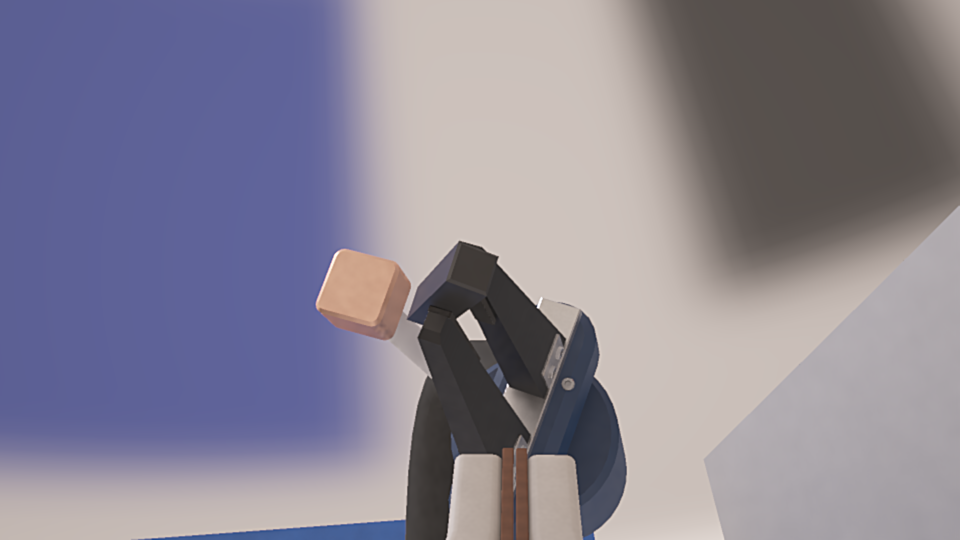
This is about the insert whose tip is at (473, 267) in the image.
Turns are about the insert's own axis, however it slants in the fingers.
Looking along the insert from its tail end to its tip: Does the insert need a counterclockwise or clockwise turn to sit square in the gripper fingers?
Counterclockwise
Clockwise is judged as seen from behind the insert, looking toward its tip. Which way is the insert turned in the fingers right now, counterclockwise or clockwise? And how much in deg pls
4.9° clockwise
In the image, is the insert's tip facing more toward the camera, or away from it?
Toward
